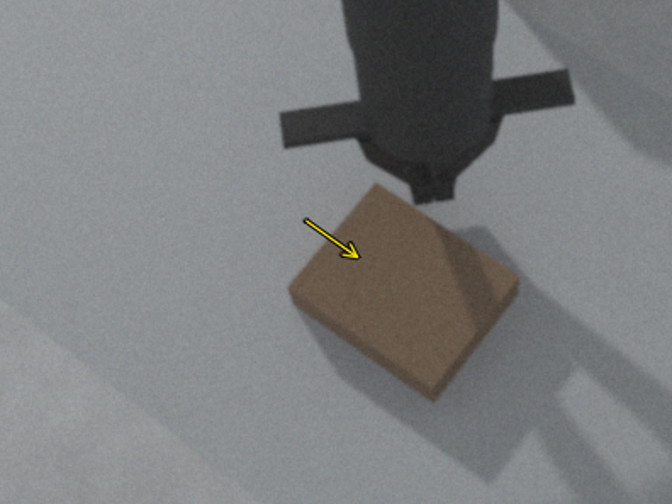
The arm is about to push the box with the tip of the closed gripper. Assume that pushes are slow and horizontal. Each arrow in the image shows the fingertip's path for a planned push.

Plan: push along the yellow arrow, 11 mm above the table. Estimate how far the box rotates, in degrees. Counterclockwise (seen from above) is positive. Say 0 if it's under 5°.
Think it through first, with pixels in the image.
The push goes from (306, 220) to (357, 257).
In the image, it goes mostly right.
The center of mass is at (404, 290).
The push's line passes through the center of mass.
Pushing right, through the center of mass, slides it with almost no turn.
Answer: 0
